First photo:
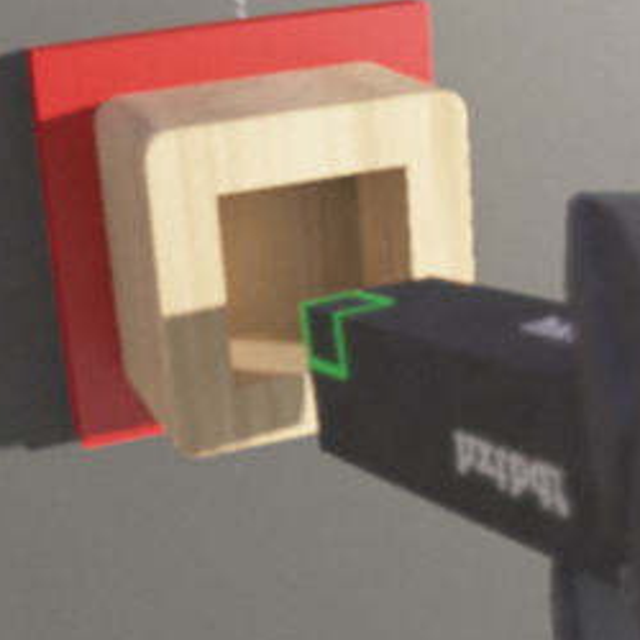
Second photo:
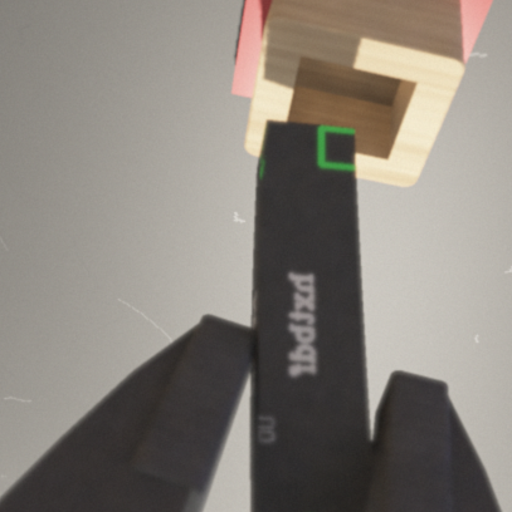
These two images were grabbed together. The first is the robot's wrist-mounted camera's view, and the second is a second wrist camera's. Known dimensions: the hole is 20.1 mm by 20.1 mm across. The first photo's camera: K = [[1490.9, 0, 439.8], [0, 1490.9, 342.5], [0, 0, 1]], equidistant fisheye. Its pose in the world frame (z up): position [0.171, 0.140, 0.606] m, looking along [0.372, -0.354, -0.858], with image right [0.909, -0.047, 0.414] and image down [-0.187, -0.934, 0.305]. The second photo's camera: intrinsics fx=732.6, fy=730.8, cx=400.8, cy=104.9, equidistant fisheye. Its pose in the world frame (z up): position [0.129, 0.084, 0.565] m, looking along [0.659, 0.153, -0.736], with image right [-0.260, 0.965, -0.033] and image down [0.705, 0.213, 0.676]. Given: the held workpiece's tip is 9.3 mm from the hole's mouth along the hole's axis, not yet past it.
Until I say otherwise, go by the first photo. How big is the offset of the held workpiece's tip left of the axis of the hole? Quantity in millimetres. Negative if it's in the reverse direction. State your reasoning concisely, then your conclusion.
Tip at x=374, y=360, hole at x=320, y=275
Gap along the axis ≈ 9.3 mm
Pushed straight in, it lands at x=340, y=331
Its miss has a component of 18.1 px right
Scale that way ≈ 9.42 px/mm
Offset = 18.1 / 9.42 = 1.9 mm
=> -1.9
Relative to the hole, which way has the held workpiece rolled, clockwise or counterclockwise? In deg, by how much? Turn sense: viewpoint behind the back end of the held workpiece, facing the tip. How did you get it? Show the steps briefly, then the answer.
Across its tip, its midline runs from x=365, y=288 to x=383, y=431
Matched to the hole, that would run from x=365, y=288 to x=383, y=431
So it's rolled about 0°
=> 0 degrees
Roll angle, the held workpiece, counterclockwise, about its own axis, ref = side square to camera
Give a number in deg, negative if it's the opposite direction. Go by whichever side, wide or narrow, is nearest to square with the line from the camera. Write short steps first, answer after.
Across its tip, its midline runs from x=365, y=288 to x=383, y=431
Square to the camera, that would run from x=398, y=290 to x=351, y=431
So it's rolled about 29° counterclockwise
=> 29
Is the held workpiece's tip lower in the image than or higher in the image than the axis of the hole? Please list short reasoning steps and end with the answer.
Tip at x=374, y=360, hole at x=320, y=275
Gap along the axis ≈ 9.3 mm
Pushed straight in, it lands at x=340, y=331
Its miss has a component of 58.5 px down in the image
Scale that way ≈ 9.48 px/mm
Offset = 58.5 / 9.48 = 6.2 mm
=> Lower
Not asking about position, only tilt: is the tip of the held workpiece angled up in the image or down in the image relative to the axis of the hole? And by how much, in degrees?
Down, 8 degrees
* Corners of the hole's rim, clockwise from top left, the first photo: x=215, y=194, x=408, y=163, x=418, y=350, x=234, y=388
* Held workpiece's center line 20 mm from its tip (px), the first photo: x=485, y=397
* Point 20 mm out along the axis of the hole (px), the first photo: x=399, y=336
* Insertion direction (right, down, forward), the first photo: [-0.41, -0.30, 0.86]
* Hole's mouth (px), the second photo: x=347, y=111
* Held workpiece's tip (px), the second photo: x=303, y=148
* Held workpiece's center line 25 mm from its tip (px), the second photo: x=303, y=284
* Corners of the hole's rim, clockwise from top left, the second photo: x=300, y=55, x=418, y=82, x=388, y=160, x=282, y=138
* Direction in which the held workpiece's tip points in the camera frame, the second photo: [-0.07, -0.78, 0.62]
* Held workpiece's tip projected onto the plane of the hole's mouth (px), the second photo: x=310, y=110
